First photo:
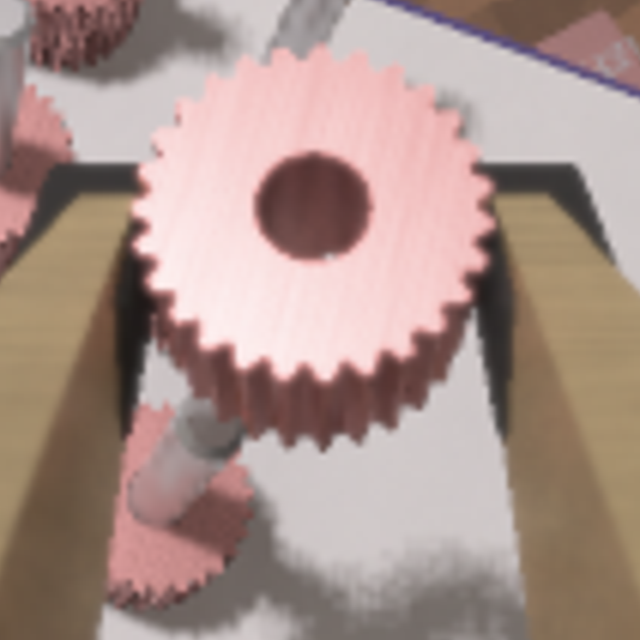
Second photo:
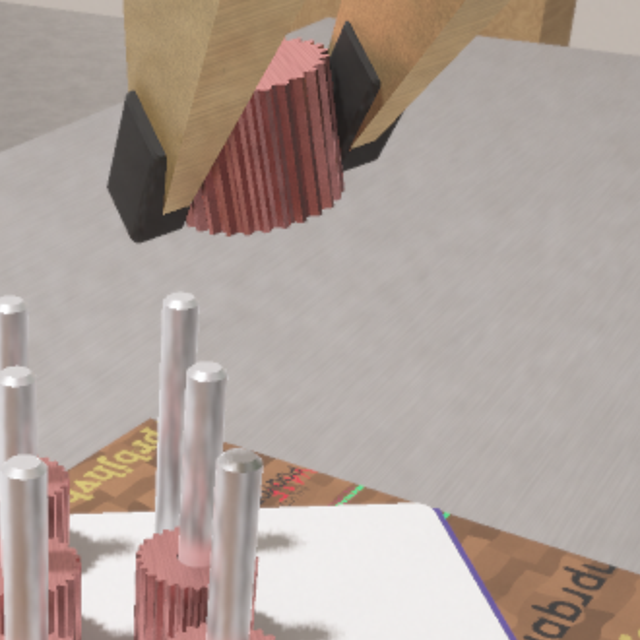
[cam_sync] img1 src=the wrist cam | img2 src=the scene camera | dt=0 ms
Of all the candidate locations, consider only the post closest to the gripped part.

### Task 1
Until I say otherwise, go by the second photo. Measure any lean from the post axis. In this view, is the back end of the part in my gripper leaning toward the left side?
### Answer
Yes

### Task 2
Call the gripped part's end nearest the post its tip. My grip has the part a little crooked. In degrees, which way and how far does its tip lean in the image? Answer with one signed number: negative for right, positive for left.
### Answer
-12°

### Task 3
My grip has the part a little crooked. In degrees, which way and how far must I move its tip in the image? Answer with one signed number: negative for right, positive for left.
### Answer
12°

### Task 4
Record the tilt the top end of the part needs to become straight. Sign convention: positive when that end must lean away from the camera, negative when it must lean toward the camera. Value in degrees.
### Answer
5°

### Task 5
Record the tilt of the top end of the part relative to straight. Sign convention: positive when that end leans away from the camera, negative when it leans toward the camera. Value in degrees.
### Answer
-5°

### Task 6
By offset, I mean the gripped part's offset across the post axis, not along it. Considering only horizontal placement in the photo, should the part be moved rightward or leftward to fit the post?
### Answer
It should be moved leftward.

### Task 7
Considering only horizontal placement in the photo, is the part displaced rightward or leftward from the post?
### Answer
It's displaced rightward.
